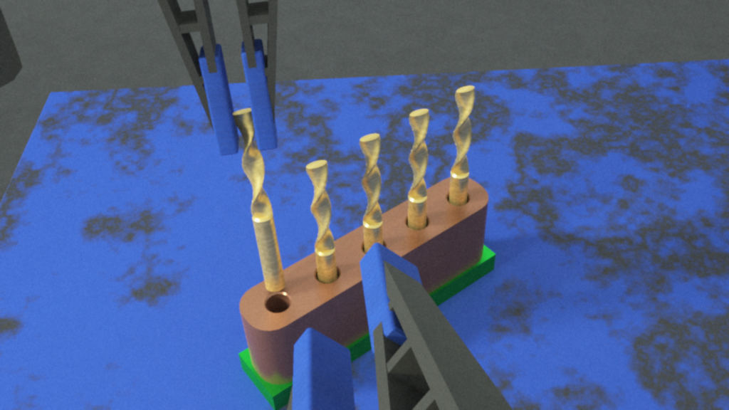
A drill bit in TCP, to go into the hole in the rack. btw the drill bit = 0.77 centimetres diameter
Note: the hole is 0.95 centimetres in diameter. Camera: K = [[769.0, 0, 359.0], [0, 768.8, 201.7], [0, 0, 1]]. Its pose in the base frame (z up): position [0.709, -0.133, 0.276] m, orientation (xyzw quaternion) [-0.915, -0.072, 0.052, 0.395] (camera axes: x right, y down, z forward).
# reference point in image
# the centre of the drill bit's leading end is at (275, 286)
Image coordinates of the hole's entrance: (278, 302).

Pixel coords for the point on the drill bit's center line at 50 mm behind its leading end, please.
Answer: (255, 177)

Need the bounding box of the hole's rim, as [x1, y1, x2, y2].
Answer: [265, 292, 290, 311]

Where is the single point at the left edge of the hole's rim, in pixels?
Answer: (265, 304)

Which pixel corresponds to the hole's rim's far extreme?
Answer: (276, 293)

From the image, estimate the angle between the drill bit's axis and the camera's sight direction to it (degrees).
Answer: 52°

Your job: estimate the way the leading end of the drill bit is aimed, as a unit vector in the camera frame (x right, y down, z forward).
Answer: [0.09, 0.84, 0.54]

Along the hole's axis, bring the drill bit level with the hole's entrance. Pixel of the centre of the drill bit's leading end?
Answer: (276, 290)

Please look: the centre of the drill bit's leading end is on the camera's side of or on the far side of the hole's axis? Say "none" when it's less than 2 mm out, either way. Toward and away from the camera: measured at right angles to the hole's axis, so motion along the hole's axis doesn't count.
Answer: Far side

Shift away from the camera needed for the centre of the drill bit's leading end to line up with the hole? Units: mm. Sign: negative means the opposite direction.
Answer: -6.3

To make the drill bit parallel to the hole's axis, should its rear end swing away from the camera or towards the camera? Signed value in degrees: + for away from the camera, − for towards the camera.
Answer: -10

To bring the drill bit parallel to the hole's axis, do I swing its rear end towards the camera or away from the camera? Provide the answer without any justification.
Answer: Towards

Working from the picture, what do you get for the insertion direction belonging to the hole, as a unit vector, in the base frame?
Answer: [0.00, 0.00, -1.00]

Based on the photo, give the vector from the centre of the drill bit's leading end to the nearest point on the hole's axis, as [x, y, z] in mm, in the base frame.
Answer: [2.2, -5.9, 0.0]

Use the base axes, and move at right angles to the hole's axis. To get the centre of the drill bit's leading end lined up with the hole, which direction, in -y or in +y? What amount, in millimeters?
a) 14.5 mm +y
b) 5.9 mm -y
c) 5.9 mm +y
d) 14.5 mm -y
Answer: b

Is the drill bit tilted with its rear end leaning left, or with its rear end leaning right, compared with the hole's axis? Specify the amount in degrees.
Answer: Left, 1°
